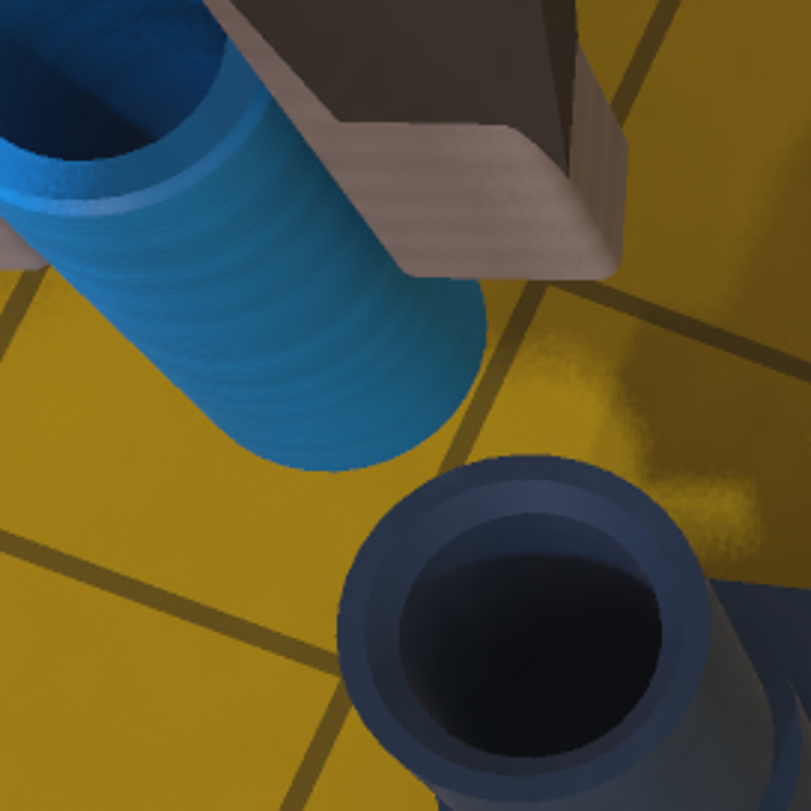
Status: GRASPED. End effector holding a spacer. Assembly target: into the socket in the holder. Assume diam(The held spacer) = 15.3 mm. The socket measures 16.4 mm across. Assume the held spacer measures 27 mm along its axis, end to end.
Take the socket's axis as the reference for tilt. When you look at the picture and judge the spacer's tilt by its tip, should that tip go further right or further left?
The tip should go further left.
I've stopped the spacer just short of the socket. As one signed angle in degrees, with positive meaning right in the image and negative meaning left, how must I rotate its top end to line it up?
3.0°
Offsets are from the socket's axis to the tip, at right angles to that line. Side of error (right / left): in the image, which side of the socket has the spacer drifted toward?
Left
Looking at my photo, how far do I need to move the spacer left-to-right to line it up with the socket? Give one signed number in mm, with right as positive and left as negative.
+2.6 mm
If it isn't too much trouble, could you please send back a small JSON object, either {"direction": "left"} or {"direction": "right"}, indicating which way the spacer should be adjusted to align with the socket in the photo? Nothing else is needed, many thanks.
{"direction": "right"}
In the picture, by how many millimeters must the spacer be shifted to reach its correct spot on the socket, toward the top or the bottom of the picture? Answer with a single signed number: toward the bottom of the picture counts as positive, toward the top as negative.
+5.8 mm
